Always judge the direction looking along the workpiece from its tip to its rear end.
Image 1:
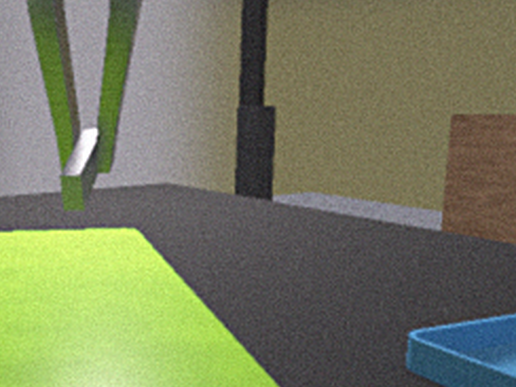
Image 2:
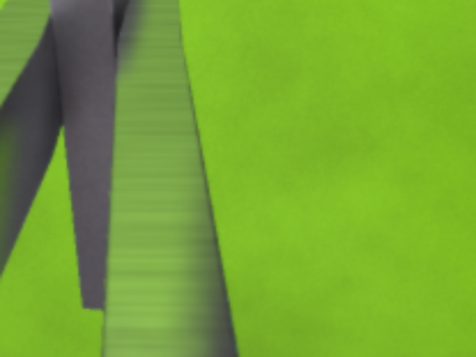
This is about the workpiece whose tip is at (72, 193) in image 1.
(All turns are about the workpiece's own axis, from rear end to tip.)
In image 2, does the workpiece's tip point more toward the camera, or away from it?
Away
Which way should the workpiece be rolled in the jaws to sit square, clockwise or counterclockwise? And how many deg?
5.5° clockwise
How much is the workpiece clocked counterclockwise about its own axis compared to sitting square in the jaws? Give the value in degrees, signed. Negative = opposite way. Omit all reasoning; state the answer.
5.5
